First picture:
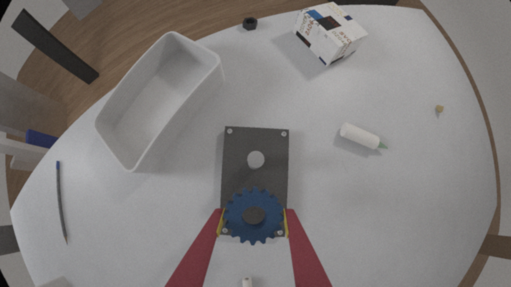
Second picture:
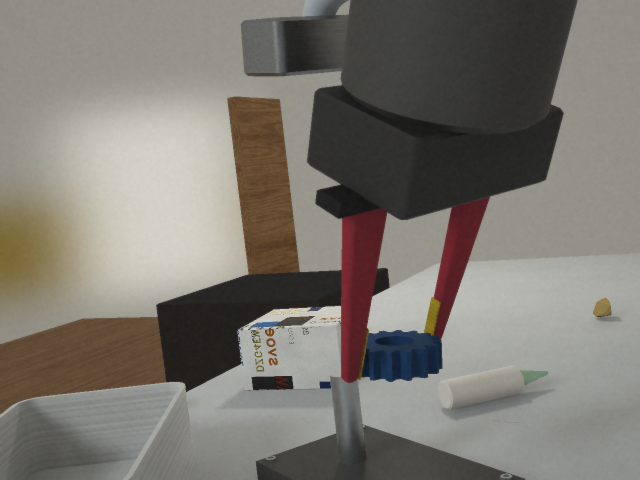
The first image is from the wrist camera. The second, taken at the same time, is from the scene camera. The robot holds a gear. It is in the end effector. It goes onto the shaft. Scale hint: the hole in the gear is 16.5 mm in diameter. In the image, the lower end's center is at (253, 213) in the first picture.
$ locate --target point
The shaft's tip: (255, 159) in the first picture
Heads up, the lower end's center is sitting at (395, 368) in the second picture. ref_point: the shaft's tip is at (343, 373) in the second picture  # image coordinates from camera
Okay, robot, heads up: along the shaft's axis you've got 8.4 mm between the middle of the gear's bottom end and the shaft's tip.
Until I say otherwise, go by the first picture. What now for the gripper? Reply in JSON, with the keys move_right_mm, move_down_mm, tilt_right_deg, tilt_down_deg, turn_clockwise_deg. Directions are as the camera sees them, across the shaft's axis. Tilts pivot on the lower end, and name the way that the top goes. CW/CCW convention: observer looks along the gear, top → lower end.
{"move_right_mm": 2.0, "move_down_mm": -39.6, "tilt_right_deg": -2, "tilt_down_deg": -3, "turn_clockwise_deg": 0}
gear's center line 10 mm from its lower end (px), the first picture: (254, 217)
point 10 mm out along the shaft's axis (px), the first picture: (256, 158)
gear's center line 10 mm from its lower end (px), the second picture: (394, 345)
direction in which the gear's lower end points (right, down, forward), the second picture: [0.05, 0.99, 0.11]
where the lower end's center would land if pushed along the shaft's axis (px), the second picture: (397, 387)
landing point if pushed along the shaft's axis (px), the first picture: (253, 211)

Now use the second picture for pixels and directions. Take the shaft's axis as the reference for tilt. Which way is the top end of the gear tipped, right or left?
It's tipped right.

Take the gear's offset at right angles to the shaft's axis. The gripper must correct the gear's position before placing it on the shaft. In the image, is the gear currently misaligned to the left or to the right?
To the right
